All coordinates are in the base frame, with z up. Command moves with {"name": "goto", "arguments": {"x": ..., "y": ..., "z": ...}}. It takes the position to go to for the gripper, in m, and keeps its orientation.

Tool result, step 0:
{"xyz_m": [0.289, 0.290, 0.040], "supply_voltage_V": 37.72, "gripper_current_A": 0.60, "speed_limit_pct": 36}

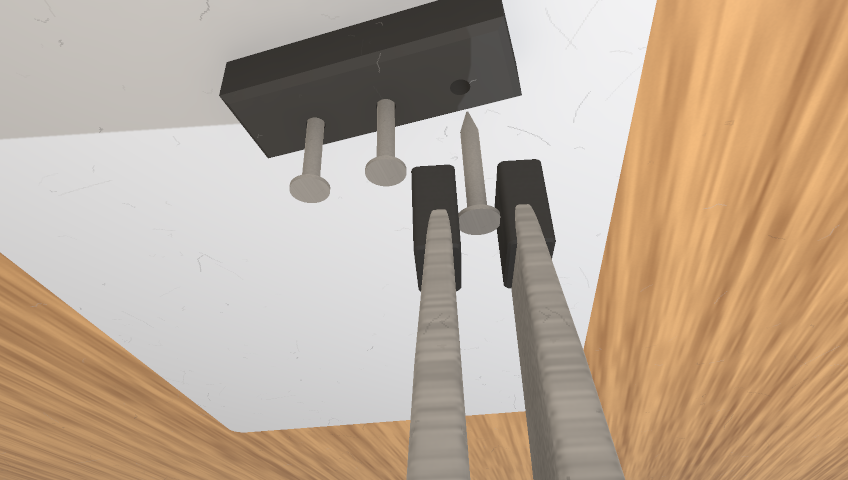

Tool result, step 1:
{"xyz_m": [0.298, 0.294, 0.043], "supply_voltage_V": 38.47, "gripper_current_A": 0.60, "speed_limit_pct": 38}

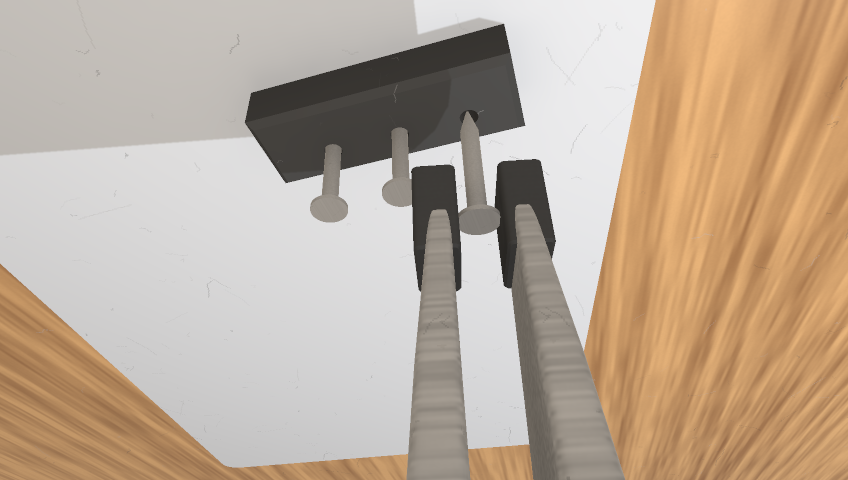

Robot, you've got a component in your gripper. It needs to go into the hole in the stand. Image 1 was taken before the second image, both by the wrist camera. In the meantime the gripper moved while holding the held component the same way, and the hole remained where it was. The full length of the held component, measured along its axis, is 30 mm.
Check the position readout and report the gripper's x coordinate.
0.298 m
